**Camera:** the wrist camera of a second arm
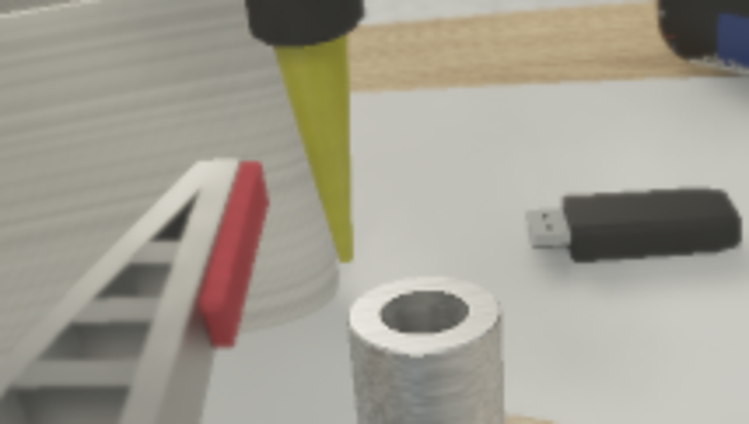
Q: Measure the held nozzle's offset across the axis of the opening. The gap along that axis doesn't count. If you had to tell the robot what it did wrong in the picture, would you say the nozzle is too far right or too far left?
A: I'd say it's too far left.
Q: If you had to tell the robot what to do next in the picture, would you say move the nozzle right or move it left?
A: I'd say move it right.
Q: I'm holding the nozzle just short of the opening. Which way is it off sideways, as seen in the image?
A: Left.
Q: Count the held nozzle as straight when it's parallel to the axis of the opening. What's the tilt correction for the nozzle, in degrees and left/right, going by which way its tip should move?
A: 4° left
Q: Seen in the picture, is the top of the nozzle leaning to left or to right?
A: left
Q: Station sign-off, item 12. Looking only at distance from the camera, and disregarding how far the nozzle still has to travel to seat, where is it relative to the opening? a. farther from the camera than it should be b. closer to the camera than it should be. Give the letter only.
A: b
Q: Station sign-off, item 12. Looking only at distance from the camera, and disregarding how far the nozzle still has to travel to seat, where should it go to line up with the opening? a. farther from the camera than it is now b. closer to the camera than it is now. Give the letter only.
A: a
